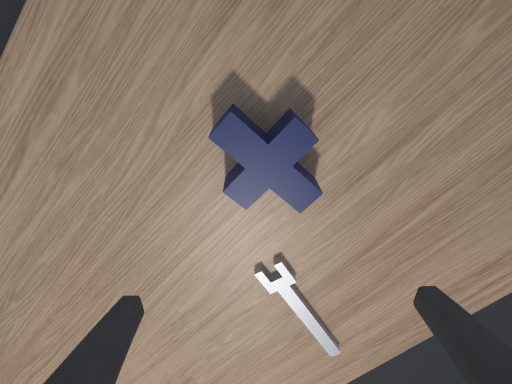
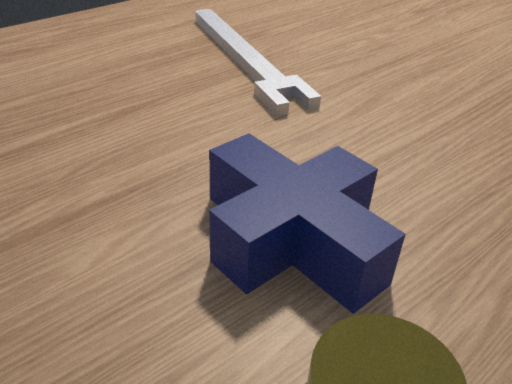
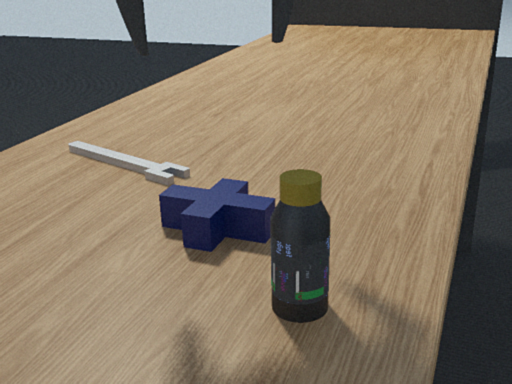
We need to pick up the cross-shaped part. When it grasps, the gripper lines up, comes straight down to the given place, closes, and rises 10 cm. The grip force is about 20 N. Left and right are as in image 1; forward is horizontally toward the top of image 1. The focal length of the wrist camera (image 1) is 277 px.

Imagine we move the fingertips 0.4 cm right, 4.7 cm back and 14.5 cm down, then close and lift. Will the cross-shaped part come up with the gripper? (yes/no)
no

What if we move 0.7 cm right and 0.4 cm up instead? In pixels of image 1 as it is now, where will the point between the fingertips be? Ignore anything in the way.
[299, 308]

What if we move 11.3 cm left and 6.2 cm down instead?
[76, 217]
